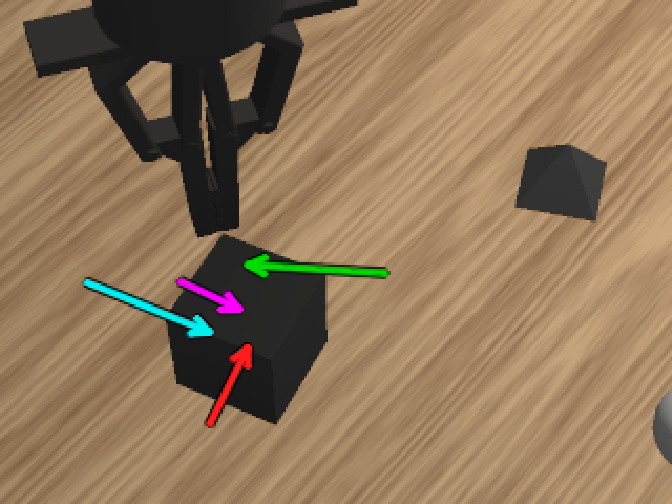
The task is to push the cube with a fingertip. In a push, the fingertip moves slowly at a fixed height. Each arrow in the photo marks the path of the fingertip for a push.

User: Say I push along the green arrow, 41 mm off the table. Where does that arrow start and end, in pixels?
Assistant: From [385, 272] to [248, 264]

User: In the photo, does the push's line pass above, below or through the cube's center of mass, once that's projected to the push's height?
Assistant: Above it

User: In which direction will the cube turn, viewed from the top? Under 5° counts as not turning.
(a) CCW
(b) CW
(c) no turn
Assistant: a
